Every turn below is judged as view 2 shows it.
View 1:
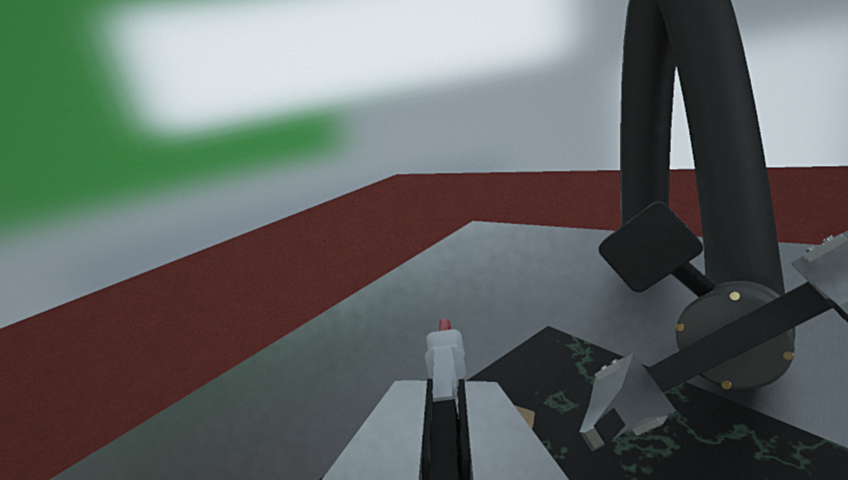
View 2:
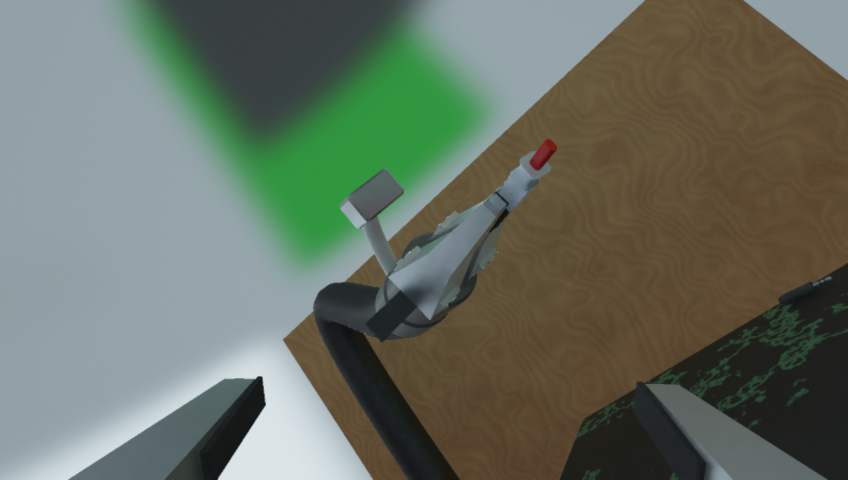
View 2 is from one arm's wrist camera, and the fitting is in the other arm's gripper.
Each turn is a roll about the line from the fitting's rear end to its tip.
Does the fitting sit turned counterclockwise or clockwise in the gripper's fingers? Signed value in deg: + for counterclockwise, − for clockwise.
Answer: -9
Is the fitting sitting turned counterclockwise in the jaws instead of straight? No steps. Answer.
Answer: No
